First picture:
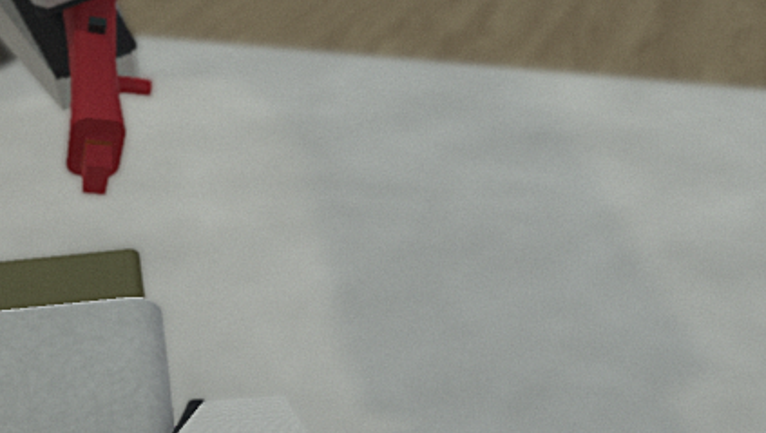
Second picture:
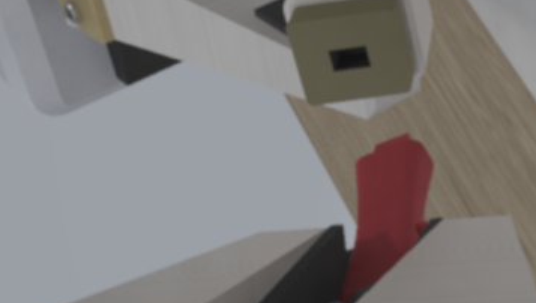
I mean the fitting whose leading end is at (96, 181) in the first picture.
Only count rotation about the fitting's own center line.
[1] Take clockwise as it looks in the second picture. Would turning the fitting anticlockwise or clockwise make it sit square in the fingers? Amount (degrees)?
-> clockwise, 16.2 deg

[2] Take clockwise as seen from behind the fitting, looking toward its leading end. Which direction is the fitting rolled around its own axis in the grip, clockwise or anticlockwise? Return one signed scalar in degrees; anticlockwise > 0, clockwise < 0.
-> 16.2

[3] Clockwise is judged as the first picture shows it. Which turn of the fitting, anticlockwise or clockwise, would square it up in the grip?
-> anticlockwise

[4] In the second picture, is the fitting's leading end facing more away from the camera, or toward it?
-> away
